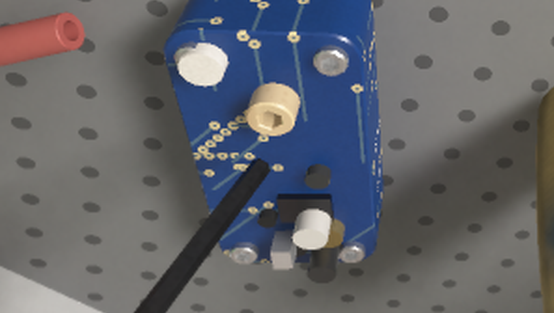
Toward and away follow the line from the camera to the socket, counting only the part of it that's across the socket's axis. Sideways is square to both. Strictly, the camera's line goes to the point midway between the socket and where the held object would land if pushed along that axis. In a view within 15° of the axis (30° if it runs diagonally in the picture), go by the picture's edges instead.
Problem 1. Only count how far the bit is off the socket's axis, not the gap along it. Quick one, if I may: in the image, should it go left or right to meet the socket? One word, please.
left
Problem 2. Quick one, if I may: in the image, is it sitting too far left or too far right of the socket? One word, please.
right
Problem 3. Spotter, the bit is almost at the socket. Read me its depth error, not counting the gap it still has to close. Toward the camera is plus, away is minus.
-3.7 mm
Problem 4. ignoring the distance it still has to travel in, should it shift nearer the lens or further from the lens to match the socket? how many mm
nearer the lens, 3.7 mm
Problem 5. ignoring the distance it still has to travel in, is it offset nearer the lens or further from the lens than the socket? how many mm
further from the lens, 3.7 mm
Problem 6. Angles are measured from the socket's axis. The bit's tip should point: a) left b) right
a
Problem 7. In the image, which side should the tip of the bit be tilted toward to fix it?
Left
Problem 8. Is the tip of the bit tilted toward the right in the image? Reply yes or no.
yes
